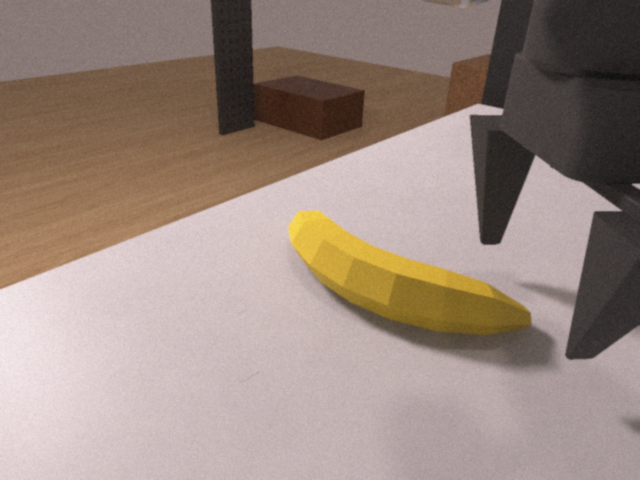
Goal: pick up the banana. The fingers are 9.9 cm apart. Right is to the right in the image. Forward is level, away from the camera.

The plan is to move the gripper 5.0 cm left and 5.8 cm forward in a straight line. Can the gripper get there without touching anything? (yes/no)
no
